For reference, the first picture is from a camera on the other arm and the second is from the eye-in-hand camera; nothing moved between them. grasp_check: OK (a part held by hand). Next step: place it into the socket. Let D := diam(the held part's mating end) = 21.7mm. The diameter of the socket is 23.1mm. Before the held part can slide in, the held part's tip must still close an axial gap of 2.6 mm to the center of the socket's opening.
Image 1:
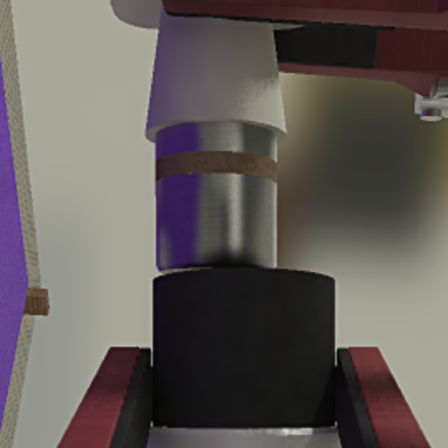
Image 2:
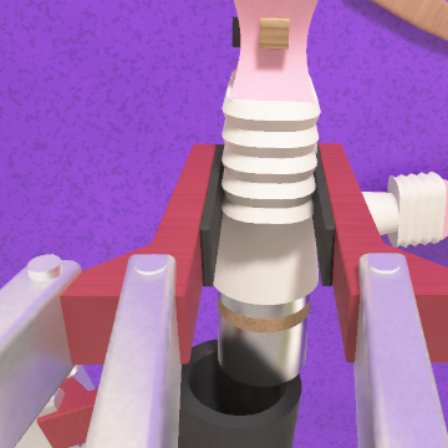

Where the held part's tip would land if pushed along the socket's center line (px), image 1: (216, 286)
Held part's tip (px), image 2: (261, 358)
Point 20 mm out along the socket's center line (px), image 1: (243, 167)
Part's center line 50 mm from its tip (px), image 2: (268, 169)
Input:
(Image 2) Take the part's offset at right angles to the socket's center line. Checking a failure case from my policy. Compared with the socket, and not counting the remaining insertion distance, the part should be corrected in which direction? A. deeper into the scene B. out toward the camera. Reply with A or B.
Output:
B
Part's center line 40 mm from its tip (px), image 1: (216, 44)
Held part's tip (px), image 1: (216, 272)
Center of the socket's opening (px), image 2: (237, 378)
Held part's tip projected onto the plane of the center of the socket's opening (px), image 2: (260, 366)
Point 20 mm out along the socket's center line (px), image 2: (245, 308)
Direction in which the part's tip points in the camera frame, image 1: [0.00, 1.00, 0.09]
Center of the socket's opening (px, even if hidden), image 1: (243, 282)
